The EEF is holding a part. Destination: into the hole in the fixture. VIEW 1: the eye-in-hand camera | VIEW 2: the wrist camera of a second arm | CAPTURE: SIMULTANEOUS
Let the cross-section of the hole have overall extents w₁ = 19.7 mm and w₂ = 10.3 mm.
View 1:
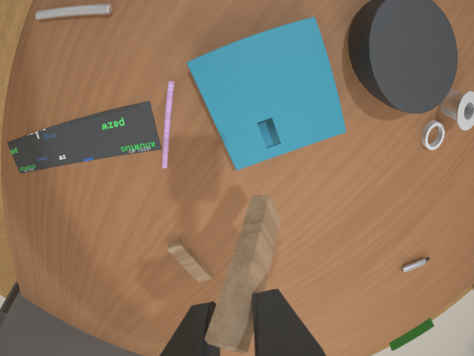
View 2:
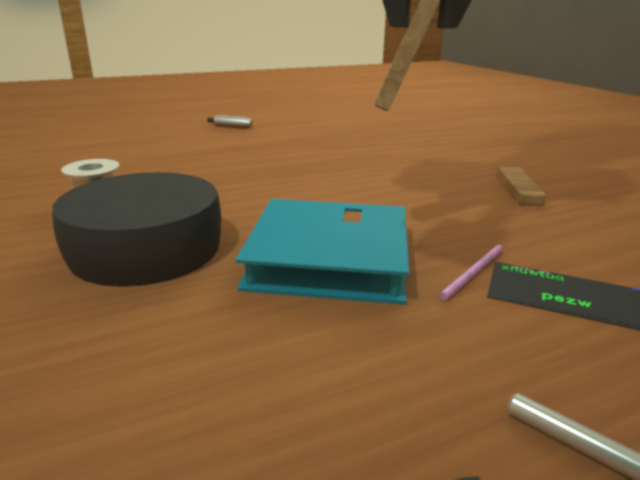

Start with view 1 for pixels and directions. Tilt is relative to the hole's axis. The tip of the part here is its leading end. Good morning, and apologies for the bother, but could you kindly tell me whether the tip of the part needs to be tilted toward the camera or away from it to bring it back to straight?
Away

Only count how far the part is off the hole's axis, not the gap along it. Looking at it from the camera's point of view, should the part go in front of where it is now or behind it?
front

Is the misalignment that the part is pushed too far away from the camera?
Yes

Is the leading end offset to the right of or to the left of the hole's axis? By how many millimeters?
11 mm left

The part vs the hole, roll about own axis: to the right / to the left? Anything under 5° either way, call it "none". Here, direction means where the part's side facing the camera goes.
none
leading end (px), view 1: (267, 205)
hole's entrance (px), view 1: (269, 133)
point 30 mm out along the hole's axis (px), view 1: (276, 152)
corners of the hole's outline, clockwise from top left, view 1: (257, 122), (271, 117), (281, 143), (266, 148)
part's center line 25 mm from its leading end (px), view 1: (254, 253)
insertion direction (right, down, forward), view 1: [-0.01, -0.51, 0.86]
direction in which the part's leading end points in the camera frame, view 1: [0.27, -0.71, 0.65]
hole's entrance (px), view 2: (352, 214)
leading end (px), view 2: (380, 108)
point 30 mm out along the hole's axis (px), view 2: (354, 165)
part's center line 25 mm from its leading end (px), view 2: (400, 64)
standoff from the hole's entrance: 60 mm
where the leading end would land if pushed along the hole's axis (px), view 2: (373, 209)
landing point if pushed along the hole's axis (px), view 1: (257, 151)
